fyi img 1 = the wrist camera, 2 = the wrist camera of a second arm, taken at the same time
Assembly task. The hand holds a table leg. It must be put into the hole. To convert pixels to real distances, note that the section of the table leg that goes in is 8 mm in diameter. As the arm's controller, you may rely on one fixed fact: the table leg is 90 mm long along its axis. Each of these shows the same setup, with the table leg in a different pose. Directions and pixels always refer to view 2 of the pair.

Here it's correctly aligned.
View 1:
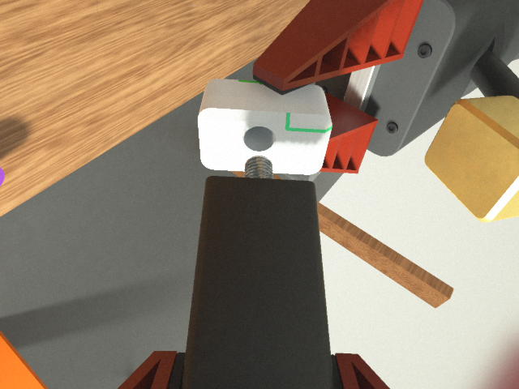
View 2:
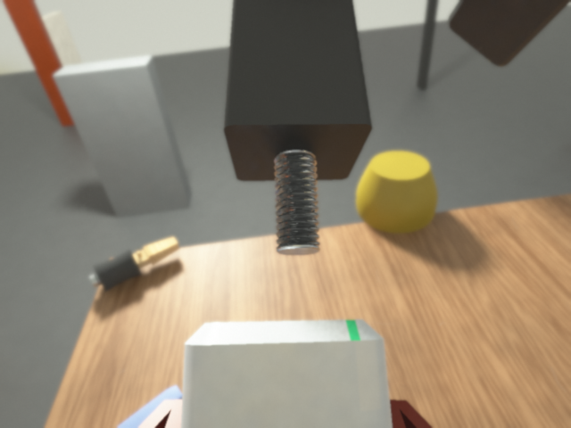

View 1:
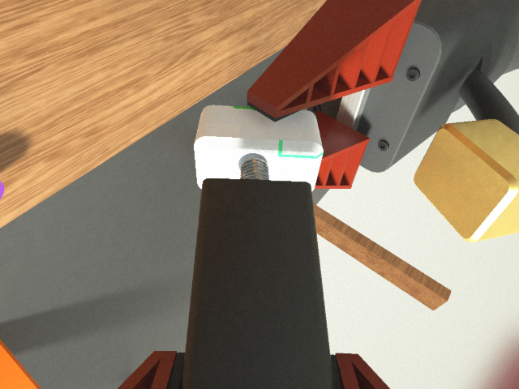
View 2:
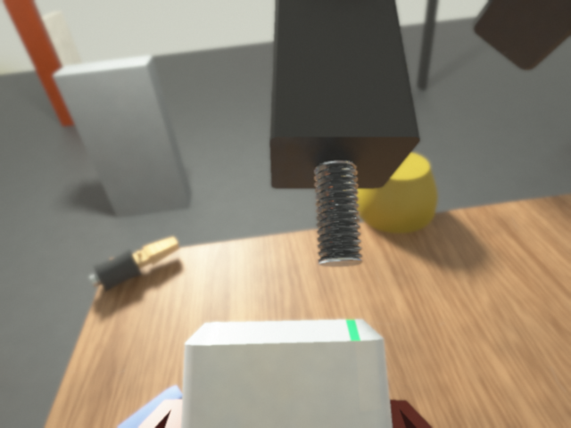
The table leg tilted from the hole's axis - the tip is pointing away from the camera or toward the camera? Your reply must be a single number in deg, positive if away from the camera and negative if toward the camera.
1
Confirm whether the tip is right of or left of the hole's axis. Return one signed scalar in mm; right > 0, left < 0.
7.1
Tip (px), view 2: [340, 264]

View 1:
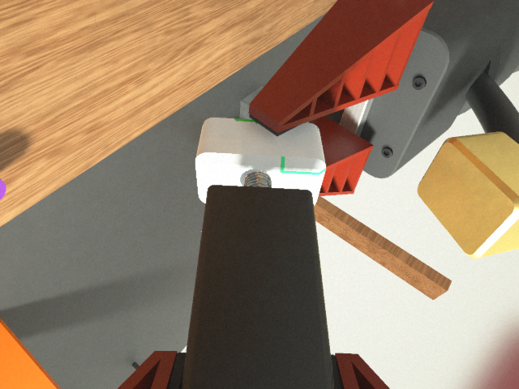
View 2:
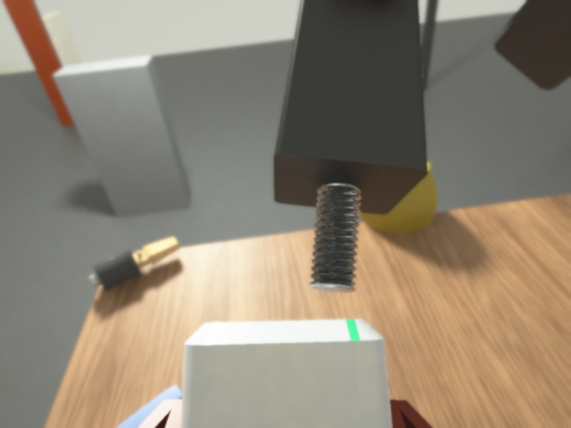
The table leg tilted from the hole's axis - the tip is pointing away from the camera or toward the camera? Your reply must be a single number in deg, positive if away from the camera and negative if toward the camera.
-1
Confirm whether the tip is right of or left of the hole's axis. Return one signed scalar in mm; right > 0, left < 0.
5.5
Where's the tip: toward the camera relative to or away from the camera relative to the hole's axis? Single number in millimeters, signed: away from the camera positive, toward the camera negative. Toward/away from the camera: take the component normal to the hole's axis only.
-0.1
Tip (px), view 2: [332, 289]

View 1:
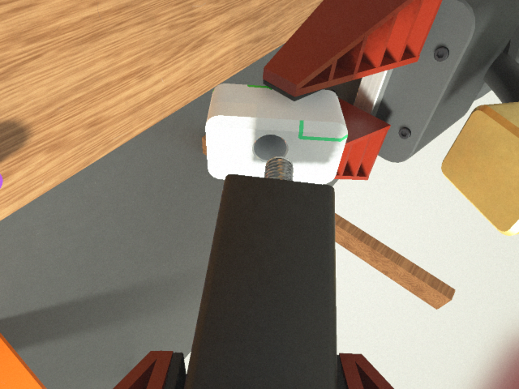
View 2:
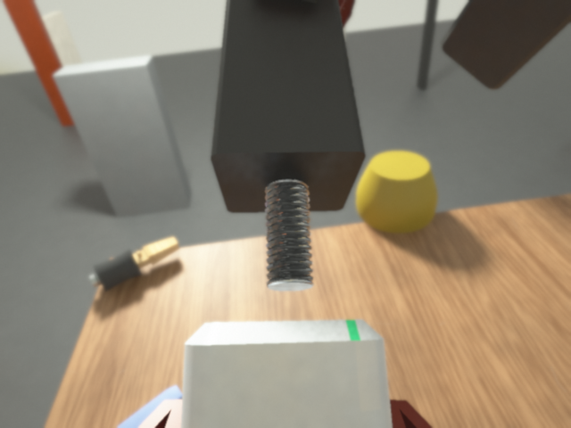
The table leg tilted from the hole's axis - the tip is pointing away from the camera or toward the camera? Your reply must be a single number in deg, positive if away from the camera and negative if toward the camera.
-5
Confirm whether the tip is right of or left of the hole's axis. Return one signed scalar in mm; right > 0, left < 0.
-1.5
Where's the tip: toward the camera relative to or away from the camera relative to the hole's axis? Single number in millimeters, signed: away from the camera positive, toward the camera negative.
-2.7
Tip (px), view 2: [290, 287]

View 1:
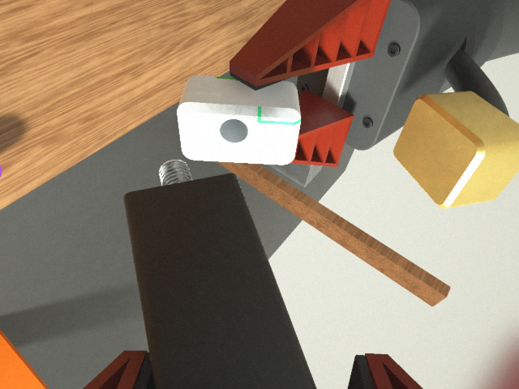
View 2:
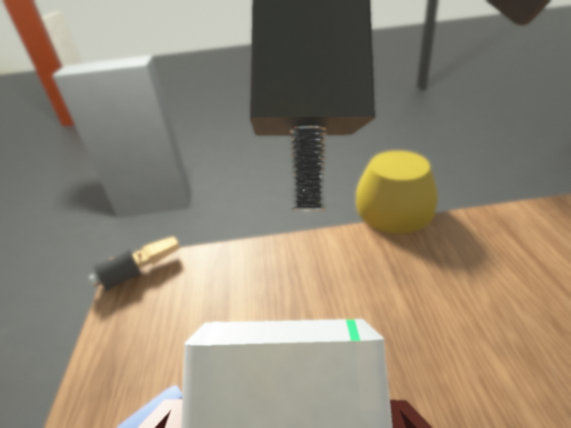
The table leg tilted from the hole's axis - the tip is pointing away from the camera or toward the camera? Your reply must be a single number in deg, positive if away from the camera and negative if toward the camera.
20
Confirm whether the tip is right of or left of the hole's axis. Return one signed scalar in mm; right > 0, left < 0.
2.3
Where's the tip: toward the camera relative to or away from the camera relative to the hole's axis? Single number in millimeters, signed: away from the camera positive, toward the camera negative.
14.9
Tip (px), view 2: [308, 210]

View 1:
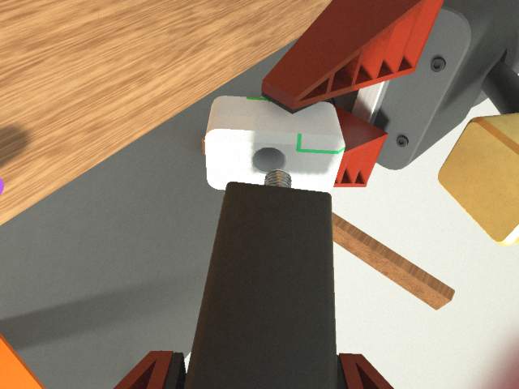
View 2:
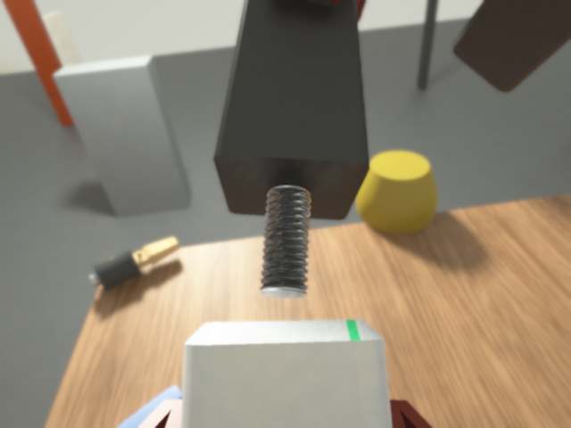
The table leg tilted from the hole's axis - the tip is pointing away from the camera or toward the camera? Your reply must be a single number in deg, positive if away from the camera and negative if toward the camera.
-6
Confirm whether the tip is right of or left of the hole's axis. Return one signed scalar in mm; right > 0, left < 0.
-2.7
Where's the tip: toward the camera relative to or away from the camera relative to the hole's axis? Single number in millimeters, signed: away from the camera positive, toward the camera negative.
-3.0
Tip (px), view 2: [283, 294]
